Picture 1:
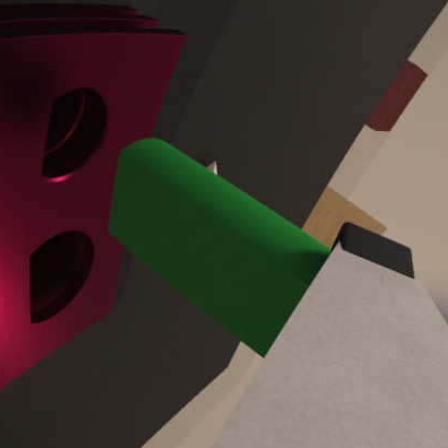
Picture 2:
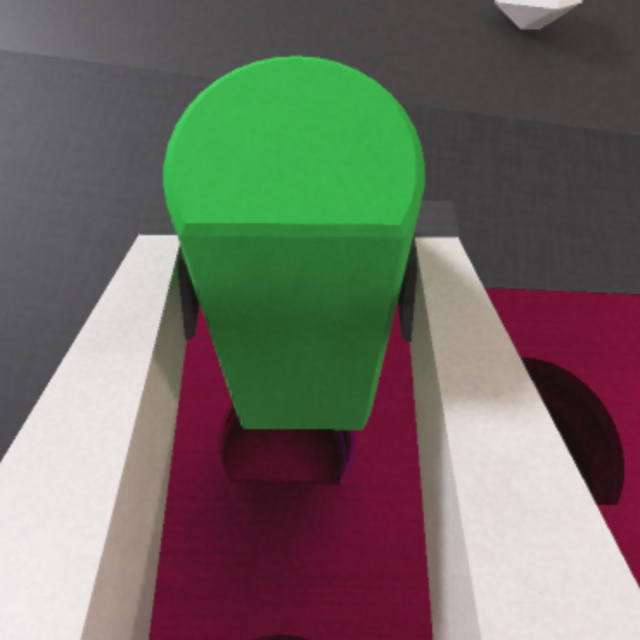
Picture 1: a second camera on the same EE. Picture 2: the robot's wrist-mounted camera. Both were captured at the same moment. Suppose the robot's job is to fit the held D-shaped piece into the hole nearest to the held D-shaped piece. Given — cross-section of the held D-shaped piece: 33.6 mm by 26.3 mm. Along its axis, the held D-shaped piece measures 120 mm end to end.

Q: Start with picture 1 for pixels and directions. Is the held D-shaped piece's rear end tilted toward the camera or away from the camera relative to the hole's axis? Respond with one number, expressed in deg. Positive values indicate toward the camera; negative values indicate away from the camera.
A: 7

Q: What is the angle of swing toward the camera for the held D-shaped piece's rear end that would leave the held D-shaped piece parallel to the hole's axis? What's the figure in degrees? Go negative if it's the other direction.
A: -7

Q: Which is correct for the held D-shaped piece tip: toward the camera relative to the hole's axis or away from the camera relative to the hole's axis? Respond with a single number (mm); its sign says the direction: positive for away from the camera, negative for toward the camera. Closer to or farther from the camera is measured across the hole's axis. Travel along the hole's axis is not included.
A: 2.9

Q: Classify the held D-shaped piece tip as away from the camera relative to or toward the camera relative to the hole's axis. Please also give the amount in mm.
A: 2.9 mm away

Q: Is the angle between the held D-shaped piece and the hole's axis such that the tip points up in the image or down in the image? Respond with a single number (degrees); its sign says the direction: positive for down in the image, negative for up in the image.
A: 1

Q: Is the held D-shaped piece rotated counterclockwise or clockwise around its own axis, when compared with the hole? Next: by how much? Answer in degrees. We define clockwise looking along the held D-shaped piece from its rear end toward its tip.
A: 0 degrees
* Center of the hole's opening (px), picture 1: [71, 135]
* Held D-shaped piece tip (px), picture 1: [134, 185]
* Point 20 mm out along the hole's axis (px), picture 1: [102, 161]
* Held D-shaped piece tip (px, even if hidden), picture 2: [303, 386]
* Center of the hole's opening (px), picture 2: [287, 438]
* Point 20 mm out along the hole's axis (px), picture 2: [293, 416]
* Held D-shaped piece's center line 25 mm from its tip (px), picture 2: [302, 359]
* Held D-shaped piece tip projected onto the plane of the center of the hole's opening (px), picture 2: [293, 428]
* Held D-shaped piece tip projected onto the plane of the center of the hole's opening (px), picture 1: [76, 138]

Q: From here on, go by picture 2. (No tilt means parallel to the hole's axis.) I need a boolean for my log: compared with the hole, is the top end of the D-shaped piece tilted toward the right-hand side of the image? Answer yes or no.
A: no
